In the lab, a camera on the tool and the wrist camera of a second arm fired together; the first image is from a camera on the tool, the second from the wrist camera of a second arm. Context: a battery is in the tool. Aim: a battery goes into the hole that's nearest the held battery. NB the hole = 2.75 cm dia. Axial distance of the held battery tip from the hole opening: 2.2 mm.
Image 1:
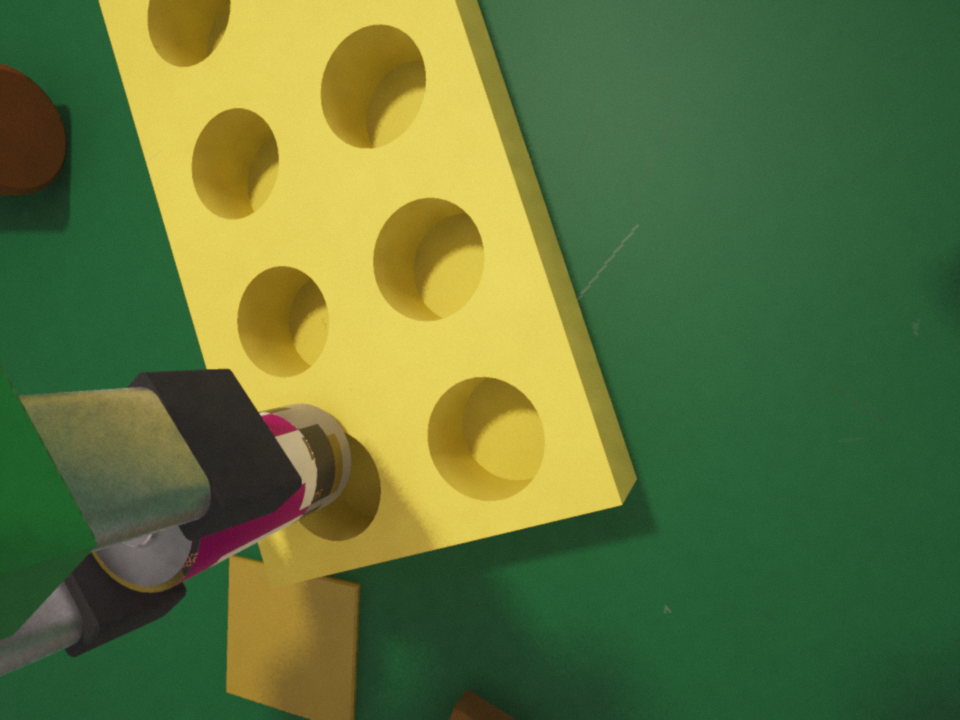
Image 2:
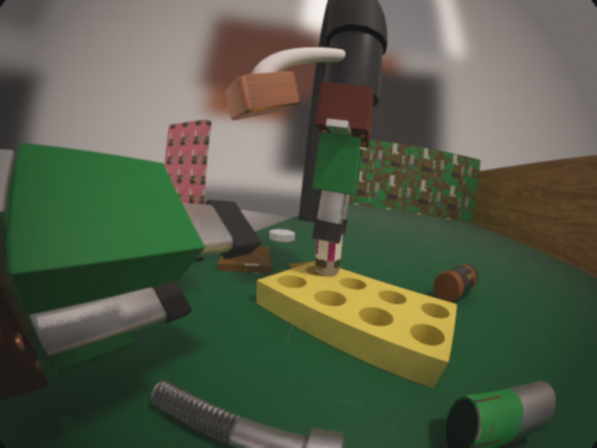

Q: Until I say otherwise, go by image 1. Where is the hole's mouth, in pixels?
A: [331, 485]
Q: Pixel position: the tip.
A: [304, 456]
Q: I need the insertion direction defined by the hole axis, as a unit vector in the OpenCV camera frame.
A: [0.36, -0.05, 0.93]
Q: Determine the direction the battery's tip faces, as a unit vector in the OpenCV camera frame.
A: [0.31, -0.08, 0.95]
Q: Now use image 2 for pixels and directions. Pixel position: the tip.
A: [326, 270]
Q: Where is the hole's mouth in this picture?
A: [318, 270]
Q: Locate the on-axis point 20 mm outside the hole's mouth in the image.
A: [320, 253]
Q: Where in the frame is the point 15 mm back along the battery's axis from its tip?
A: [328, 257]
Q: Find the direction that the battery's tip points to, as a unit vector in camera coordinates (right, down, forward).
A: [-0.05, 0.98, 0.19]
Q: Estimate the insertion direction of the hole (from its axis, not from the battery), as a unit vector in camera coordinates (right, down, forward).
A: [-0.10, 0.98, 0.18]
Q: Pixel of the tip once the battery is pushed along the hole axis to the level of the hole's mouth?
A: [326, 272]
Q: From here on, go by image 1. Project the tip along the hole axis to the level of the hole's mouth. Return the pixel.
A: [309, 454]
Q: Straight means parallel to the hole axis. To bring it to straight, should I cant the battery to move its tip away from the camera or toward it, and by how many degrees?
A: Tip toward the camera, 2.2°
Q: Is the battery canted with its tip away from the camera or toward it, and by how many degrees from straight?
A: Tip away from the camera, 2.2°
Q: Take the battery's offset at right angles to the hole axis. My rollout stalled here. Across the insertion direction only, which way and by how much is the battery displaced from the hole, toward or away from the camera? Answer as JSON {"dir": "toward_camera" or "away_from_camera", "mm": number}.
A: {"dir": "away_from_camera", "mm": 3.2}
